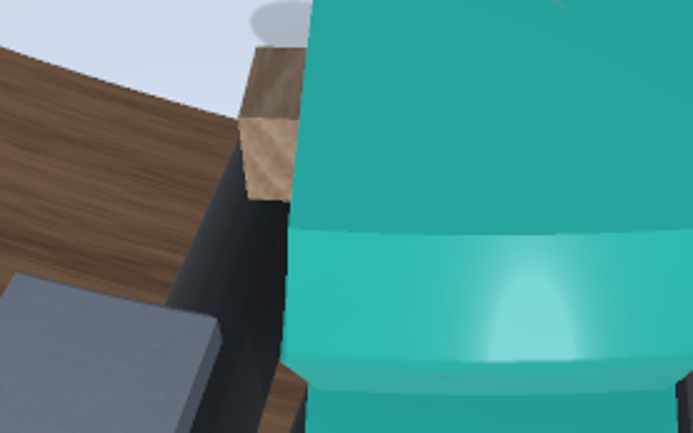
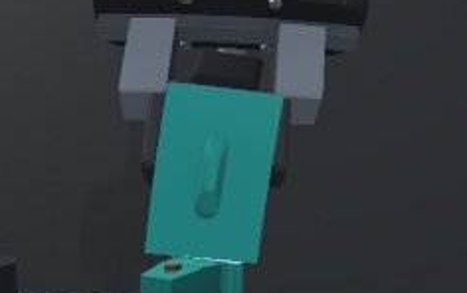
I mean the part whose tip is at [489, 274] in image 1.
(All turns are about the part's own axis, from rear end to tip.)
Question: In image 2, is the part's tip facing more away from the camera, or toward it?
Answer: toward
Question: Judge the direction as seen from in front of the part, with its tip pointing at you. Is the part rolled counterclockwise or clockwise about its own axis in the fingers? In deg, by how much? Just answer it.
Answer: clockwise, 4.7°
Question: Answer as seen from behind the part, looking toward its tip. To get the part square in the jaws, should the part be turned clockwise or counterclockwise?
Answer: clockwise
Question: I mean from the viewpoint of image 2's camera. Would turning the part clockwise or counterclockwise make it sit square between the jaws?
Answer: counterclockwise
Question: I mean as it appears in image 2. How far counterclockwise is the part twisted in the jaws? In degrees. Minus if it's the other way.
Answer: -4.7
